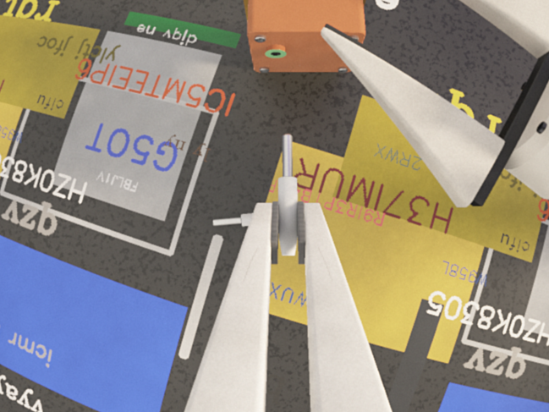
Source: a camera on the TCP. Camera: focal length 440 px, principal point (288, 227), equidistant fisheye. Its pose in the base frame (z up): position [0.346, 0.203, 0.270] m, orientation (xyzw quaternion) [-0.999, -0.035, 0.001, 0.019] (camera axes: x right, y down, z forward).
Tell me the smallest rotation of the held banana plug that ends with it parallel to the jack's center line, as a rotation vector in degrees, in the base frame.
[5, 0, 0]
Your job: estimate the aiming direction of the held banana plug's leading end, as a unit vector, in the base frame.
[-0.08, 0.99, -0.08]
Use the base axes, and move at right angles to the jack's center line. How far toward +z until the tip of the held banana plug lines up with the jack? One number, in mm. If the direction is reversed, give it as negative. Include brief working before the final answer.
Move to the right ≈ -4.6 mm, along [1.00, 0.08, -0.01]
Move away from the viewer ≈ 17.7 mm, along [-0.01, 0.00, -1.00]
z: -4.6 × -0.01 + 17.7 × -1.0 = -17.7 mm
So: -17.7
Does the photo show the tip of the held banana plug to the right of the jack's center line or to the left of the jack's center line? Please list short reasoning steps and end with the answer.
Leading end at (287, 135), jack at (275, 53)
Gap along the axis ≈ 43.9 mm
Pushed straight in, it lands at (286, 36)
Its miss has a component of 10.5 px to the right
Scale that way ≈ 2.27 px/mm
Offset = 10.5 / 2.27 = 4.6 mm
So: right
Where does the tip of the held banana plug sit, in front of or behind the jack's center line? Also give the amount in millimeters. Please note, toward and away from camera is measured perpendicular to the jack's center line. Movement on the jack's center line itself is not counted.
17.7 mm in front
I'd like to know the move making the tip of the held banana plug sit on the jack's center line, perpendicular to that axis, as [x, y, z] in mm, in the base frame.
[-4.9, -0.4, -17.7]
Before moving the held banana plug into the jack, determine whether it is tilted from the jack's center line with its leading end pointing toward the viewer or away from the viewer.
away
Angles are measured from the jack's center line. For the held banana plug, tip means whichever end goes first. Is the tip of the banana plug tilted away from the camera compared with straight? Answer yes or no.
yes
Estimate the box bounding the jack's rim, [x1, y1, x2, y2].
[270, 51, 280, 55]
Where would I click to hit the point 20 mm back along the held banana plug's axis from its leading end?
(287, 183)
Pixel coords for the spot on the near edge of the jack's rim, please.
(275, 51)
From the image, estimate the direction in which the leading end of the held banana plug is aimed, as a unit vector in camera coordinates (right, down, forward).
[-0.01, -0.99, 0.12]
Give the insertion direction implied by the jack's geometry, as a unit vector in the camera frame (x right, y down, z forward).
[-0.01, -1.00, 0.04]
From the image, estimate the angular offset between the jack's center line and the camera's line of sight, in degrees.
65
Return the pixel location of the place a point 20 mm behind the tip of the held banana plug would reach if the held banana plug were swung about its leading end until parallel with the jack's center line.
(287, 184)
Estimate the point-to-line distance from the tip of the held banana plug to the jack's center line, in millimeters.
18.3
